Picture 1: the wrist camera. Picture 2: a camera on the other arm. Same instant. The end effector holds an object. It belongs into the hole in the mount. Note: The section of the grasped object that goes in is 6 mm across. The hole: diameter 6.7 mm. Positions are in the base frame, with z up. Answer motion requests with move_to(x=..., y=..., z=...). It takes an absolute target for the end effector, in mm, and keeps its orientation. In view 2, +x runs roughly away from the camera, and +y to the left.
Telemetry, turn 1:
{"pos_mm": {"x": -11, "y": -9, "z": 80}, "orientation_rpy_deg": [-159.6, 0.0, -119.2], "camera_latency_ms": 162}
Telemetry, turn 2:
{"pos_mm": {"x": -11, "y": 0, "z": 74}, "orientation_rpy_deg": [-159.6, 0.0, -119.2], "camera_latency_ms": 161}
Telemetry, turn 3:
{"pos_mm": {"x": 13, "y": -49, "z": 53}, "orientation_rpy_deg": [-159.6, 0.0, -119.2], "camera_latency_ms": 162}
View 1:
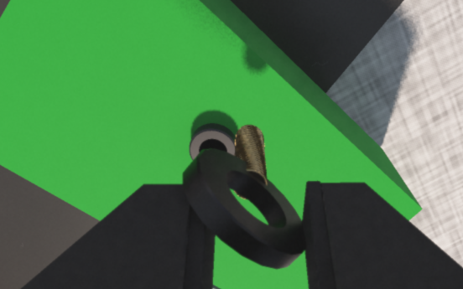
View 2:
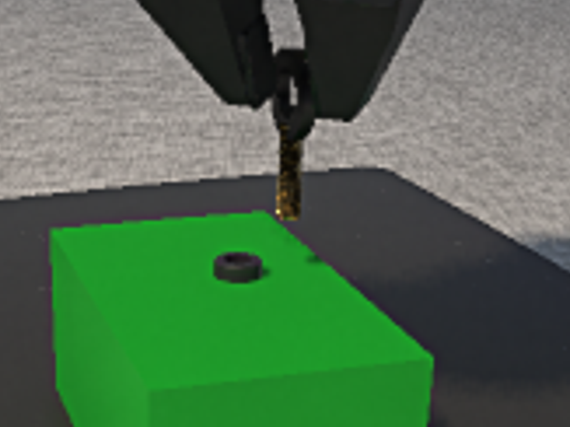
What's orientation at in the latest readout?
[-159.6, 0.0, -119.2]
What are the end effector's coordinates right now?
{"x": 13, "y": -49, "z": 53}
